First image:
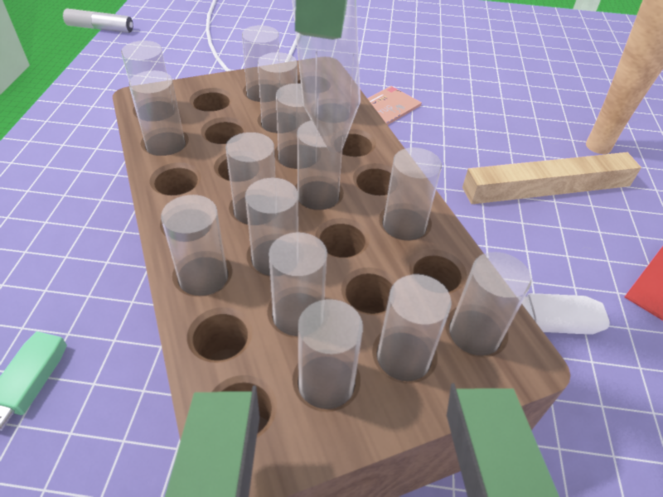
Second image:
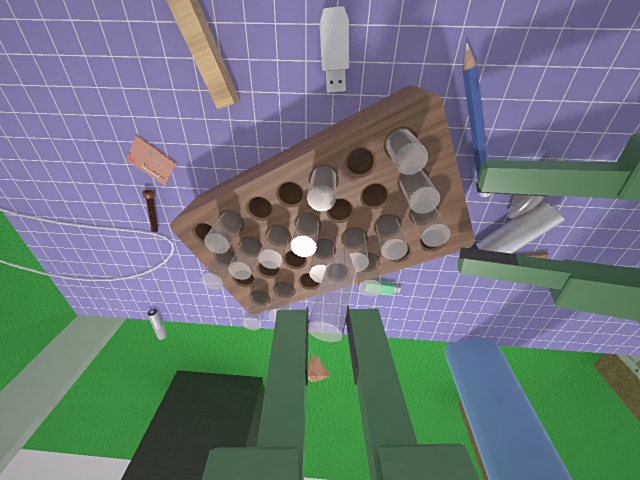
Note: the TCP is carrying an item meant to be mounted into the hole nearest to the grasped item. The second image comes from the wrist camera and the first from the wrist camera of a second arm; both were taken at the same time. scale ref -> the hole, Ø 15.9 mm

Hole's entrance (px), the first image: (342, 237)
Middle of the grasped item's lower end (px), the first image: (335, 149)
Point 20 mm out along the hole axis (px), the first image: (346, 193)
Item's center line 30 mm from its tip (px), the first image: (327, 39)
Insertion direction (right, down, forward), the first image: [-0.04, 0.67, 0.75]
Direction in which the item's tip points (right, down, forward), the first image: [0.07, 0.80, 0.59]
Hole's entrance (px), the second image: (340, 210)
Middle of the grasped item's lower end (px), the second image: (345, 252)
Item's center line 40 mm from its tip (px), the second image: (328, 315)
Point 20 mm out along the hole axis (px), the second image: (340, 226)
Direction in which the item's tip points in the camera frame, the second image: [0.26, -0.65, 0.72]
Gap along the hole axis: 39.2 mm
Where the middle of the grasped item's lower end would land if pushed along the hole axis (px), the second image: (344, 216)
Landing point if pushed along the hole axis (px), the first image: (329, 242)

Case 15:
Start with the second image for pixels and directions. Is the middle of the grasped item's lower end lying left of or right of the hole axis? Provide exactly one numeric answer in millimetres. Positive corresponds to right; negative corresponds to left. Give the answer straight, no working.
2.9

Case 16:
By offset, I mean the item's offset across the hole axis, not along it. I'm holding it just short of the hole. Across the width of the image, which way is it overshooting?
To the right.

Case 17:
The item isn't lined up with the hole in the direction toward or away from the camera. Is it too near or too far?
Too far

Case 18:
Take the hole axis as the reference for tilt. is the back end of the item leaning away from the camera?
yes

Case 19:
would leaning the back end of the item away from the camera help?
no

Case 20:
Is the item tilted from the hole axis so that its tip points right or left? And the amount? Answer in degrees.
Right, 11°

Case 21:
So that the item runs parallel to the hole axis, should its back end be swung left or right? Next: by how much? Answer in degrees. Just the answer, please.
Right, 11°

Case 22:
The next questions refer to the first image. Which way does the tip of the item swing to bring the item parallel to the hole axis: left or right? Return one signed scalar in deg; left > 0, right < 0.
7

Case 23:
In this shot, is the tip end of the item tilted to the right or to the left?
It's tilted to the right.

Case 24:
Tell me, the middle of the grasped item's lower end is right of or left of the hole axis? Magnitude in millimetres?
Left, 4.2 mm

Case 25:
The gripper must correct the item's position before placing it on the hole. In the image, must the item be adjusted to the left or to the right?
To the right
